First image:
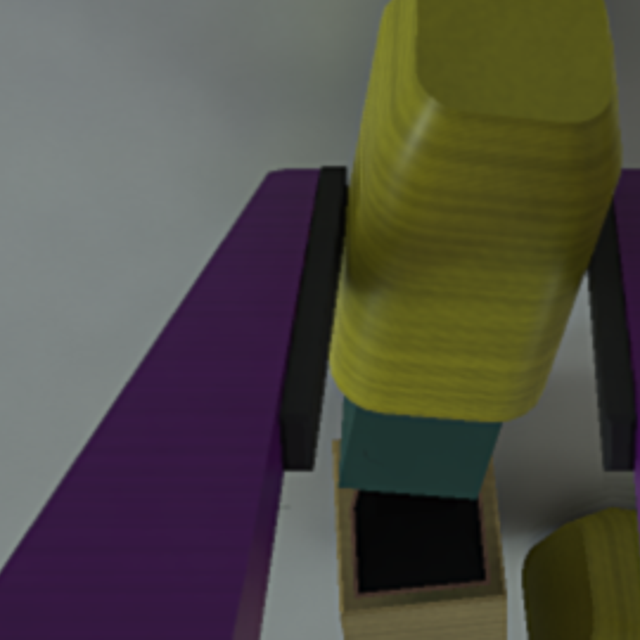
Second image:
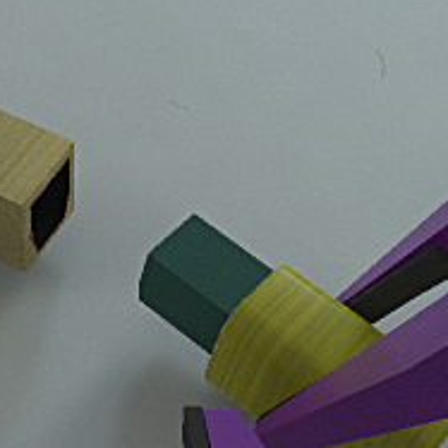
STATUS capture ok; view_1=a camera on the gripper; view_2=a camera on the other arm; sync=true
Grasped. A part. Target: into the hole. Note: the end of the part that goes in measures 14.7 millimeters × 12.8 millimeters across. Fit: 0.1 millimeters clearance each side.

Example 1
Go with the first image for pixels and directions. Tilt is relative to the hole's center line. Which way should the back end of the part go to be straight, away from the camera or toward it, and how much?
Toward the camera, 5 degrees.

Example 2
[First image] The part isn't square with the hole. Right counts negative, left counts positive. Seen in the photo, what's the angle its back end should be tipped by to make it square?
11°

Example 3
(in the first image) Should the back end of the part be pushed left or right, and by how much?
Left, 11°

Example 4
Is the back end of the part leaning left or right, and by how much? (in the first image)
Right, 11°

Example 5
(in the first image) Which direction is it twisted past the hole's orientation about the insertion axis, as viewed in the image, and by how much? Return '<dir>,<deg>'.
clockwise,6

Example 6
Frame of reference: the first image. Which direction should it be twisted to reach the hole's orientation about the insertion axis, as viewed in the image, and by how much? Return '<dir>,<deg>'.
counterclockwise,6

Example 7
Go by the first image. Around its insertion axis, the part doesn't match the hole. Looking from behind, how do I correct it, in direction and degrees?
Counter-clockwise by 6°
